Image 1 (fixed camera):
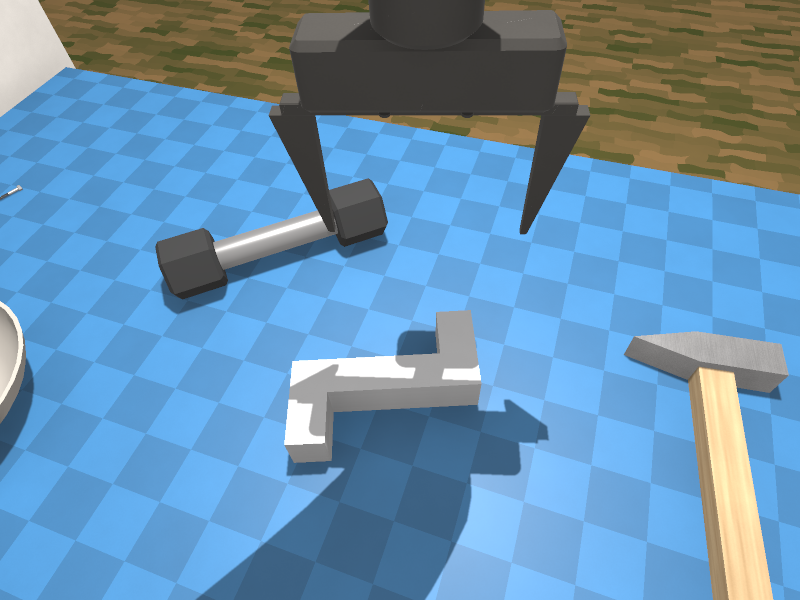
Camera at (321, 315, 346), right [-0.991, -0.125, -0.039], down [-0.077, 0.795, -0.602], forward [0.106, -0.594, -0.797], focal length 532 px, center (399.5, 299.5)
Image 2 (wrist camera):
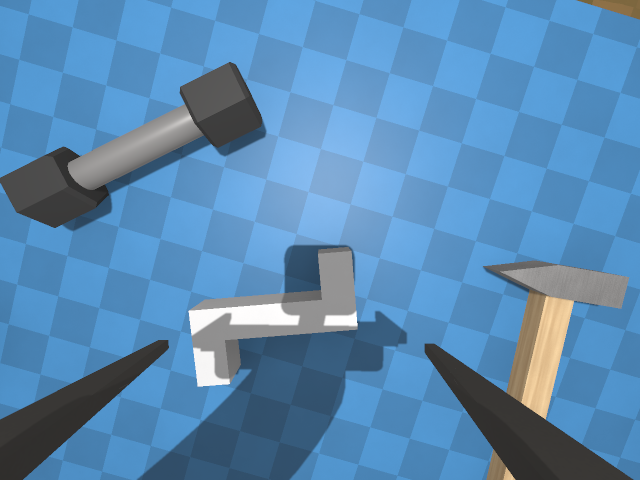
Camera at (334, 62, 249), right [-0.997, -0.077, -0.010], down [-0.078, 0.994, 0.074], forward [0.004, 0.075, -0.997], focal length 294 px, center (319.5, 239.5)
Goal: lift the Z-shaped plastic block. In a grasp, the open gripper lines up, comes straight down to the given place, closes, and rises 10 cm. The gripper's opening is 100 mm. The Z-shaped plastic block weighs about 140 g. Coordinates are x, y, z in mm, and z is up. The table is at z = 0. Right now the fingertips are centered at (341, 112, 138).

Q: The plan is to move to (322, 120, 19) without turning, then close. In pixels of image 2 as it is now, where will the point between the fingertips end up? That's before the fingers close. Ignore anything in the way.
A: (332, 293)

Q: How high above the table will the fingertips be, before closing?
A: 19 mm

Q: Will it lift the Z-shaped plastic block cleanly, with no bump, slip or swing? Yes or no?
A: Yes
